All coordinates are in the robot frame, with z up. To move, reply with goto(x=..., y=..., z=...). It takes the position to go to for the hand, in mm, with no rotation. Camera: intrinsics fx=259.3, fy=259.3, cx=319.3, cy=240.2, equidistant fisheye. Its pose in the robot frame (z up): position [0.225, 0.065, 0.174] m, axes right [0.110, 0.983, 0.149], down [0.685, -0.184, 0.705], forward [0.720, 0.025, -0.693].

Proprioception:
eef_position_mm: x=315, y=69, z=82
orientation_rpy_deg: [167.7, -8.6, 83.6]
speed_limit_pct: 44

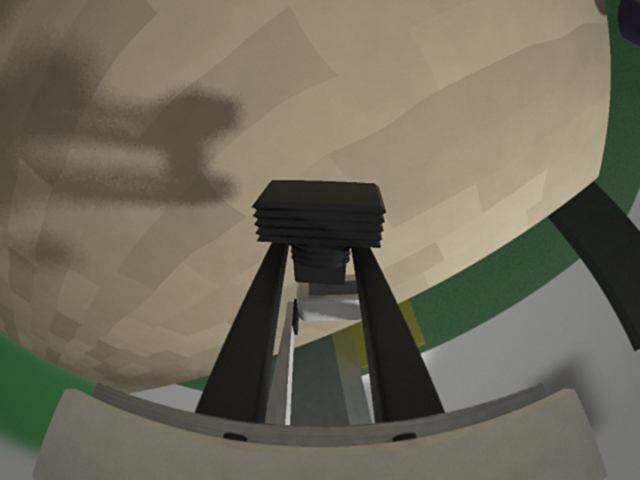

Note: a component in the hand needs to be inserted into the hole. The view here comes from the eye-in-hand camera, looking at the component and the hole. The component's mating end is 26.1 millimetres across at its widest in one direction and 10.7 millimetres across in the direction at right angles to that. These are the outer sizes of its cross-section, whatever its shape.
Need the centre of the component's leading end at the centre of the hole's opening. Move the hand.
goto(x=323, y=75, z=85)

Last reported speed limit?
44%

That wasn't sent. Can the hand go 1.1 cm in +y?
goto(x=315, y=80, z=82)
